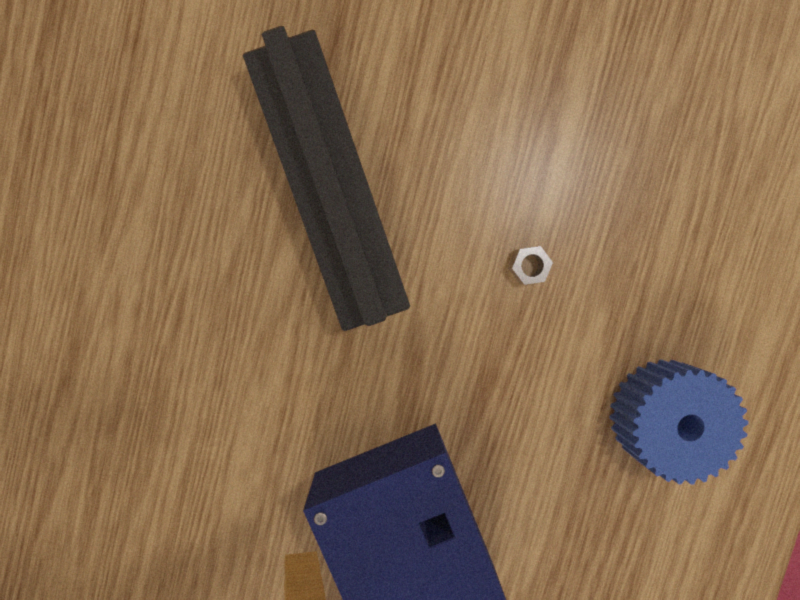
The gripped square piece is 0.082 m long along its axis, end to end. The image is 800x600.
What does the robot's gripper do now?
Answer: Swing the gripped square piece's rear end 12 degrees to the left and 8 degrees further from the camera, pivoting on its tip. Turn it 24 degrees anticlockwise, as seen from its rear end. Shift the gripped square piece 49.3 mm to the right and 8.9 mm further from the camera. Then slide it straight in.
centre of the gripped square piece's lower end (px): (300, 569)
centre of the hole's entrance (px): (436, 530)
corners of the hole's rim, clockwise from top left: (418, 523), (444, 513), (454, 537), (429, 548)
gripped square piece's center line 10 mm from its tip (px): (302, 584)
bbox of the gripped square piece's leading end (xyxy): [284, 551, 316, 587]
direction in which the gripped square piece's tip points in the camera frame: [-0.25, 0.05, 0.97]
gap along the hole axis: 38.1 mm
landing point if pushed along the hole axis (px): (316, 509)
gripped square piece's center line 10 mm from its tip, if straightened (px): (295, 589)
